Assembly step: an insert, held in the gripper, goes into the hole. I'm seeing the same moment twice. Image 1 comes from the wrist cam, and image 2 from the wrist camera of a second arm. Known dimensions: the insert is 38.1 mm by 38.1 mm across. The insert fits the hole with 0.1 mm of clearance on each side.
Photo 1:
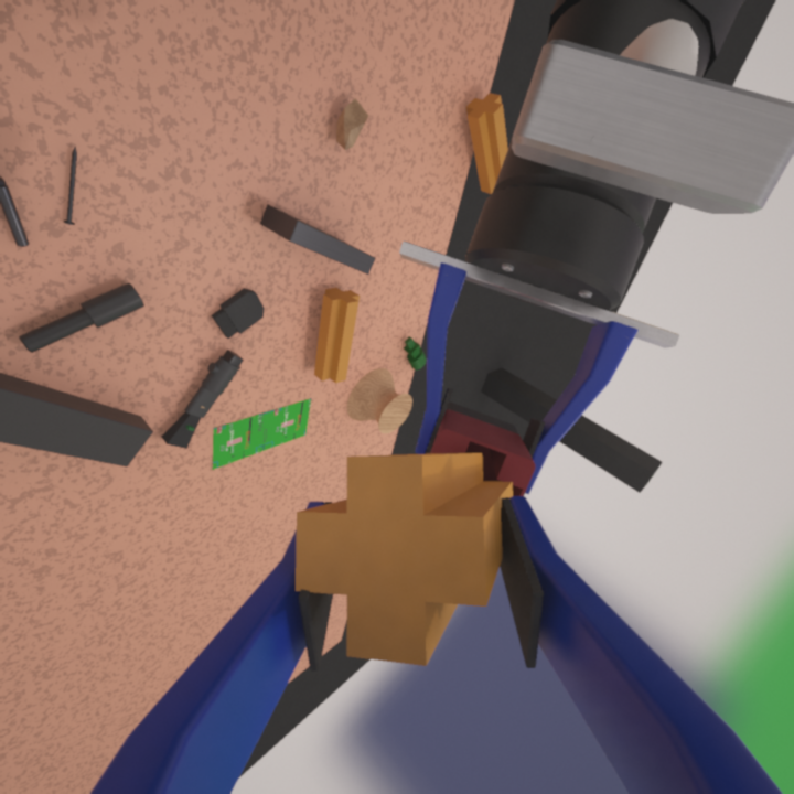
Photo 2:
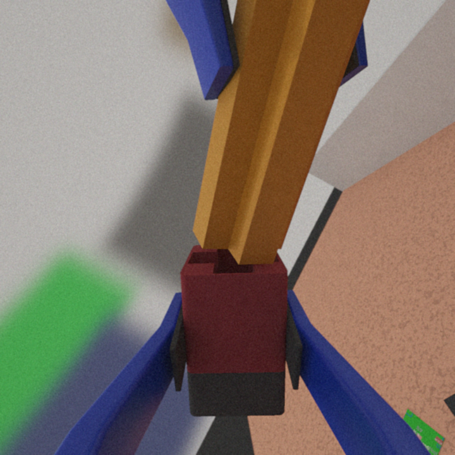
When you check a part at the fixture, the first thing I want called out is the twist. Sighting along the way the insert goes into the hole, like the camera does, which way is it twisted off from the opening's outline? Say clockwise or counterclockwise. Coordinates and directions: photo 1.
counterclockwise

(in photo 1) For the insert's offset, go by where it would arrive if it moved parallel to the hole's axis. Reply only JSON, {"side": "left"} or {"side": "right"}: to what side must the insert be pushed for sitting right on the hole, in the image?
{"side": "right"}

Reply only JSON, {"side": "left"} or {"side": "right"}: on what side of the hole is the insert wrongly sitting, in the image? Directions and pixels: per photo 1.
{"side": "left"}

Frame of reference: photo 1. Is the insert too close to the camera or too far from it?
Too far

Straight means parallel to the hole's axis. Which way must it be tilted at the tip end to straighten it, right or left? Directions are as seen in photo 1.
left

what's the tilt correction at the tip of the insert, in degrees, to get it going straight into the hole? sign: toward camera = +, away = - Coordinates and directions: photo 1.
+17°

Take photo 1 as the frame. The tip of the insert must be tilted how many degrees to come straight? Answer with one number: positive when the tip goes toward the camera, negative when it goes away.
+17°

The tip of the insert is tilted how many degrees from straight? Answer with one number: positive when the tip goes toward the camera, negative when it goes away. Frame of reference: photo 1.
-17°
